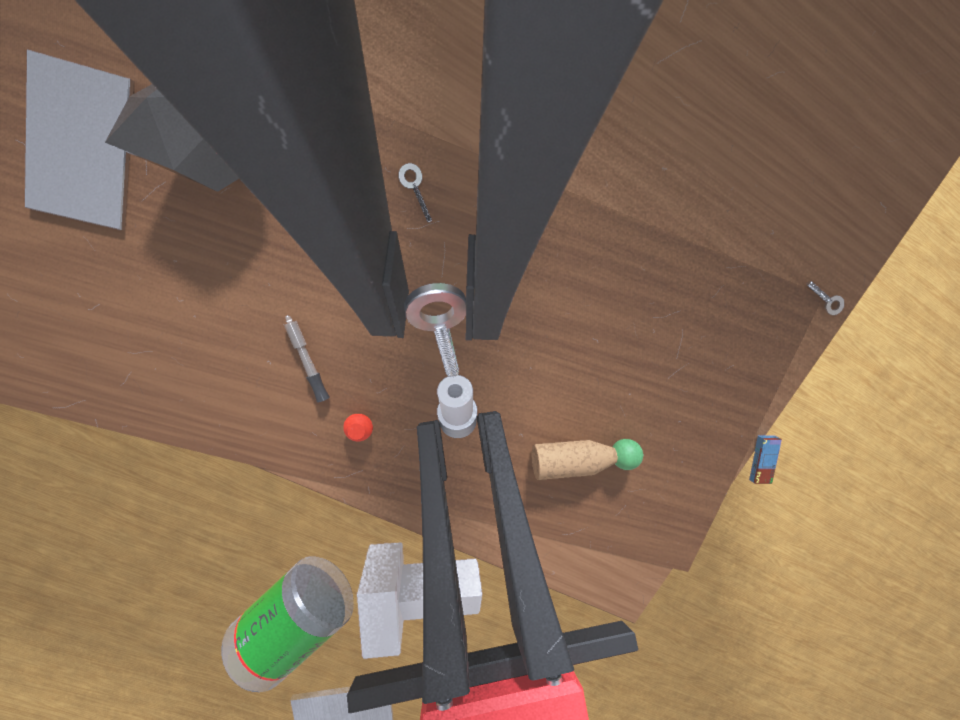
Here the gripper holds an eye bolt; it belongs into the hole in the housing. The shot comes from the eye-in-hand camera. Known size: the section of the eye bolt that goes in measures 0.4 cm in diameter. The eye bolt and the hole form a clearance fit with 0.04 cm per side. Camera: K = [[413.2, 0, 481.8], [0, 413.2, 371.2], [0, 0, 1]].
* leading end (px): (452, 372)
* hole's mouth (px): (455, 390)
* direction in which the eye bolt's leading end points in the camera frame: [0.06, 0.49, 0.87]
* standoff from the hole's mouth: 9.8 mm
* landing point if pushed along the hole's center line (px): (454, 385)

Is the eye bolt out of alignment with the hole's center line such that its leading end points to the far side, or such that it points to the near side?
near side

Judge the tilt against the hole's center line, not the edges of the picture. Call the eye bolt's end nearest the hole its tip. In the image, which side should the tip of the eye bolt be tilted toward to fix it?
Left

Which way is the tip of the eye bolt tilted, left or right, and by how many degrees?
Right, 4.2 degrees

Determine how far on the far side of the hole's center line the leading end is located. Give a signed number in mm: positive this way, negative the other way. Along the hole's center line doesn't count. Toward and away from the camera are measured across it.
1.8

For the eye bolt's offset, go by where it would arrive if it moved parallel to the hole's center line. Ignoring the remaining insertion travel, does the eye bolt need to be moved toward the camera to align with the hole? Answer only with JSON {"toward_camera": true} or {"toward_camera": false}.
{"toward_camera": true}
